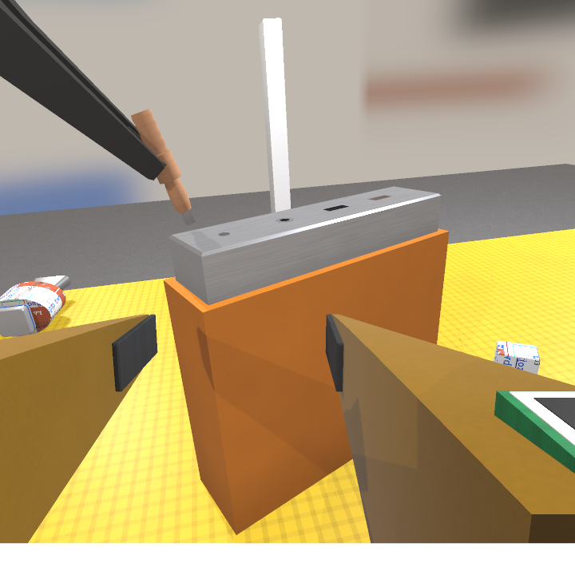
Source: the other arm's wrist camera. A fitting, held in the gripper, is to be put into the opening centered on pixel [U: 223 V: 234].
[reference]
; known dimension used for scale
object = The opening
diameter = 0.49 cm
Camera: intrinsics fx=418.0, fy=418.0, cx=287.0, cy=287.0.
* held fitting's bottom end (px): (190, 223)
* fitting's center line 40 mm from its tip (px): (147, 127)
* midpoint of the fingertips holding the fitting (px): (160, 170)
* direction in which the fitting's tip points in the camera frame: [0.30, 0.83, 0.48]
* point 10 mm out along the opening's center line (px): (221, 209)
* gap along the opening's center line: 2.9 mm
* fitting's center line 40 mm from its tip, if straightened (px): (175, 121)
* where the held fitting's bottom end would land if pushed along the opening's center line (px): (191, 229)

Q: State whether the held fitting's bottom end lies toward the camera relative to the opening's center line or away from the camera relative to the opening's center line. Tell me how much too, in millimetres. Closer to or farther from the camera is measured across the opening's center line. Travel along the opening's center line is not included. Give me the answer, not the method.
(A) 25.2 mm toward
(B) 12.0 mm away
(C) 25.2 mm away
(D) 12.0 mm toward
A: B

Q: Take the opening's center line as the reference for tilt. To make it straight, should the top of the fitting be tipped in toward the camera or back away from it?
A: It should be tipped 3 degrees back away from the camera.
